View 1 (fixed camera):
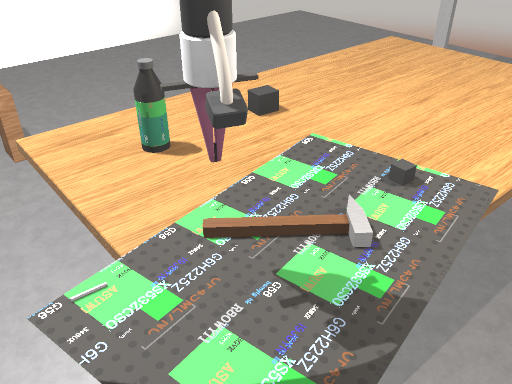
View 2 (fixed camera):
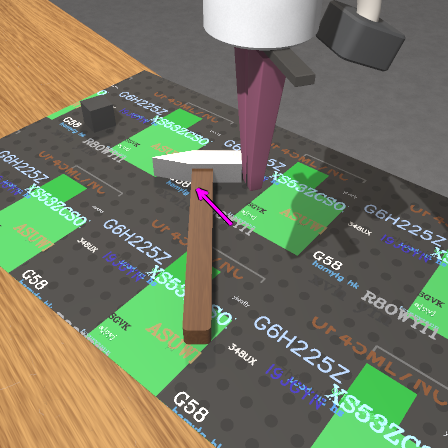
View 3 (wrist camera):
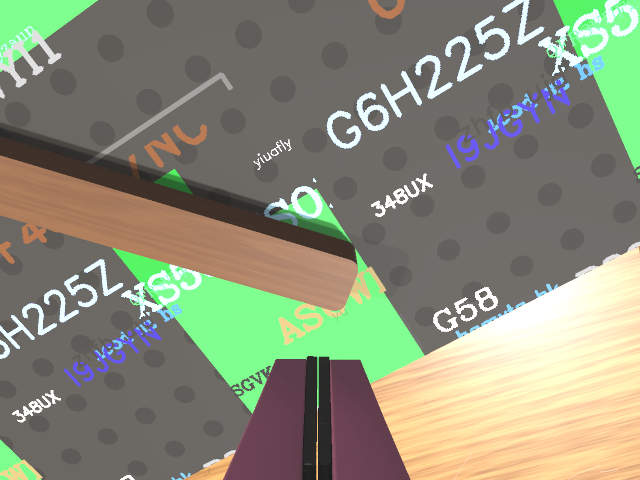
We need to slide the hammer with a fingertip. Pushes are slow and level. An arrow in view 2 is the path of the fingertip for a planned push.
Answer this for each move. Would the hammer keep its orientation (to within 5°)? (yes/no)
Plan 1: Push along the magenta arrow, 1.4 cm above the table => no
